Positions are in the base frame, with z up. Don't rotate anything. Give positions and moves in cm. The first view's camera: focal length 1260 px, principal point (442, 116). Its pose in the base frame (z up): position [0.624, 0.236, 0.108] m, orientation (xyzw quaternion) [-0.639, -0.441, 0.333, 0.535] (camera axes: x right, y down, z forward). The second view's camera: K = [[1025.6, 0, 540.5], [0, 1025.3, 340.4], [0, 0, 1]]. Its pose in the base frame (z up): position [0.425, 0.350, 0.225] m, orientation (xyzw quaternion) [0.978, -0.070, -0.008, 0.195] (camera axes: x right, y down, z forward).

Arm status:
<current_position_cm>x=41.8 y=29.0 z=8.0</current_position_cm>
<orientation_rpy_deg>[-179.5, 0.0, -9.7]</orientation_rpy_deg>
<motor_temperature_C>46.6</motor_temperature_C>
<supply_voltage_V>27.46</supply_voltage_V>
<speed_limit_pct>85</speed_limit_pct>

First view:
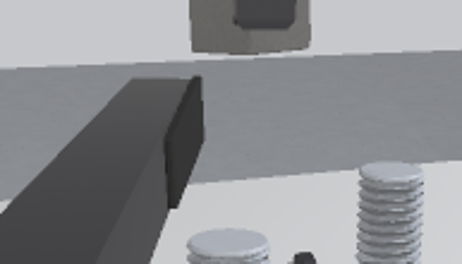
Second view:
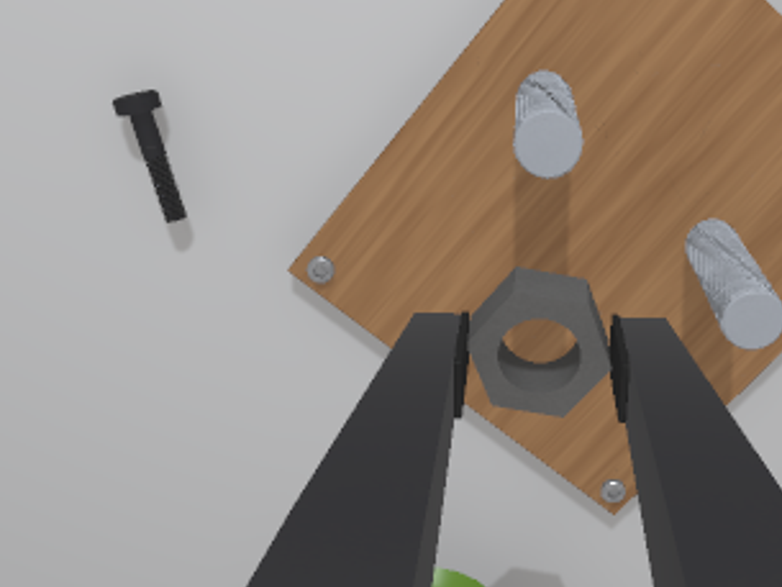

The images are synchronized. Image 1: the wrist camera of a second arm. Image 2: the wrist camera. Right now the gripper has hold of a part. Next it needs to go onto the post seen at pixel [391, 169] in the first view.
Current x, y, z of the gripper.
x=41.8 y=29.0 z=8.0
